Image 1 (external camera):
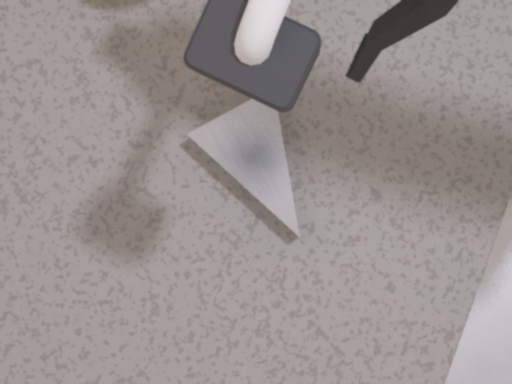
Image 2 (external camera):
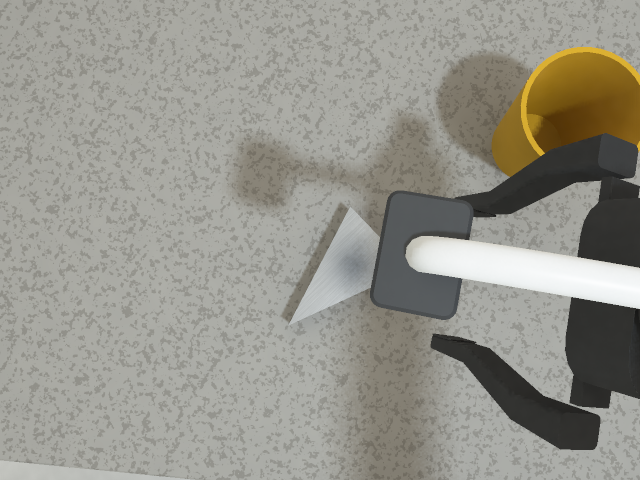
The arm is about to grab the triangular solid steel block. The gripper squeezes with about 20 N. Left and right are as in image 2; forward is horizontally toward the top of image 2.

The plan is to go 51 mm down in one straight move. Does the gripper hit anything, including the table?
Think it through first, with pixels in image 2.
Path of the gripper's tip: (455, 274) to (436, 273)
Height above the table: 91 mm to 39 mm
Nothing is in the way.
Answer: No.
